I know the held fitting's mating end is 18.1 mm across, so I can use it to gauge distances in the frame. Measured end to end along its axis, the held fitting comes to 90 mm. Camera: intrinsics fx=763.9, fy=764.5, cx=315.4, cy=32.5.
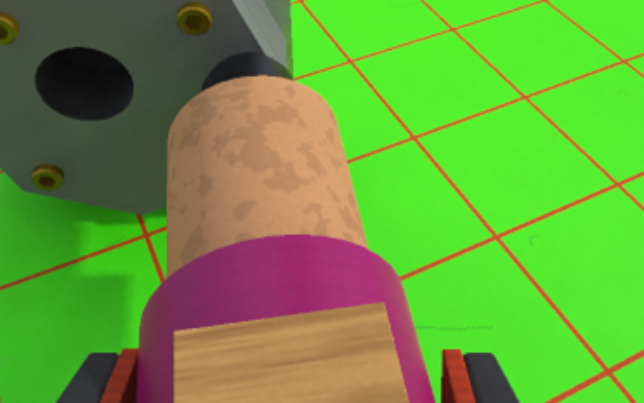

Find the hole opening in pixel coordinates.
[84, 85]
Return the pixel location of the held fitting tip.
[247, 83]
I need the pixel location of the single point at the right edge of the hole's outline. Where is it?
[133, 91]
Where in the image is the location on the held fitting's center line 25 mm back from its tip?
[258, 179]
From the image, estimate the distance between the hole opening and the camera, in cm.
15.4 cm
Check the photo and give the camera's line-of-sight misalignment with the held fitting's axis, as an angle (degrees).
40
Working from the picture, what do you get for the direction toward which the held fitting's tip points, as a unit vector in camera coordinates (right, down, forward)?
[-0.15, -0.59, 0.79]
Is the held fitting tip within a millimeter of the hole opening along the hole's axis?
yes
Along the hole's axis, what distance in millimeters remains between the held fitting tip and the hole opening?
0.8 mm
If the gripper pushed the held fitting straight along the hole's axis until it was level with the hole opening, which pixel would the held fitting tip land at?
[247, 80]
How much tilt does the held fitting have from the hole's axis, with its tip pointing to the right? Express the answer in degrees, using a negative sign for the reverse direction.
-5
